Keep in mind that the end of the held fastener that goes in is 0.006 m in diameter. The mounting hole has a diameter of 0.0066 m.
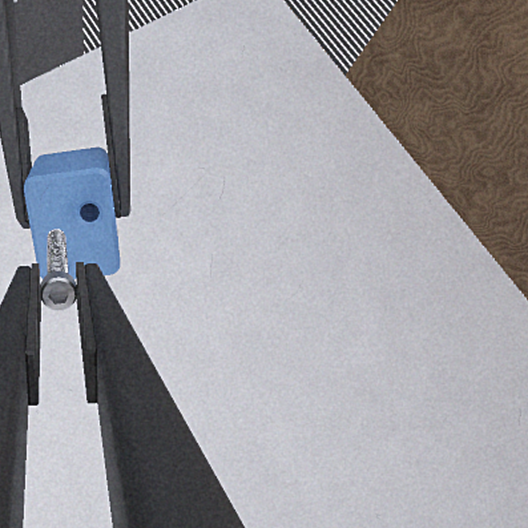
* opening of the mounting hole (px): (89, 213)
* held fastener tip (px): (56, 237)
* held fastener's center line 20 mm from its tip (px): (57, 260)
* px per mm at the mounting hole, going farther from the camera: 2.9
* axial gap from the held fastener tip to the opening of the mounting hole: 11.0 mm
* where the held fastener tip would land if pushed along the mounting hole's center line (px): (58, 226)
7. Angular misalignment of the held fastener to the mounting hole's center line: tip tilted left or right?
left
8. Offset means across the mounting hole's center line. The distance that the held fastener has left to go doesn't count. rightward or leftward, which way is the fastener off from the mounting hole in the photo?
leftward
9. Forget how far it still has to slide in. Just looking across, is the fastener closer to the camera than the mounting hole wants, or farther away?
farther away
